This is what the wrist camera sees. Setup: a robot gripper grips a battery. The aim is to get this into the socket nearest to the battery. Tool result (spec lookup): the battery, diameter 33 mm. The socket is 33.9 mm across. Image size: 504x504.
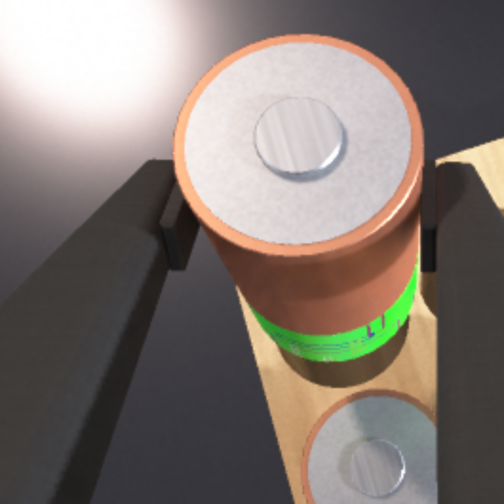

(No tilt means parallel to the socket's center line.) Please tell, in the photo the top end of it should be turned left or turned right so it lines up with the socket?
left
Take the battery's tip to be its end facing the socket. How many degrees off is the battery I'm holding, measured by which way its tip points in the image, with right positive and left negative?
-4°
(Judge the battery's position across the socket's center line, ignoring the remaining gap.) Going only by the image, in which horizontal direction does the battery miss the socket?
Rightward
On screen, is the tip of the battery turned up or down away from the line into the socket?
down
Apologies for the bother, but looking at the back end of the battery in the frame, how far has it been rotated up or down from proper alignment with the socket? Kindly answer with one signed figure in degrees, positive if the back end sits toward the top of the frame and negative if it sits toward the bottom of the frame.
+5°
